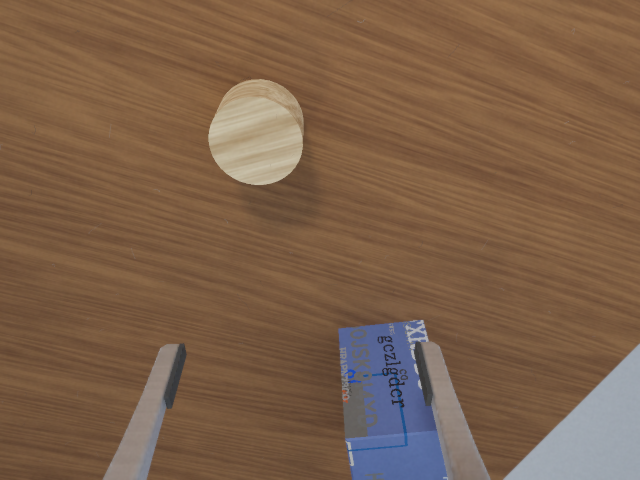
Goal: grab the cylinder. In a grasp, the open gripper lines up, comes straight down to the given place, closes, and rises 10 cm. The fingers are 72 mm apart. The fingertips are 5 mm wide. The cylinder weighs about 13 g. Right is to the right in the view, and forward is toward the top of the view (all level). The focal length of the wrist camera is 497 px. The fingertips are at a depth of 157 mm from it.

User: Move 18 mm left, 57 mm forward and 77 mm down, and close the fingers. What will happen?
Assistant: A finger catches its edge, and pushes it aside.
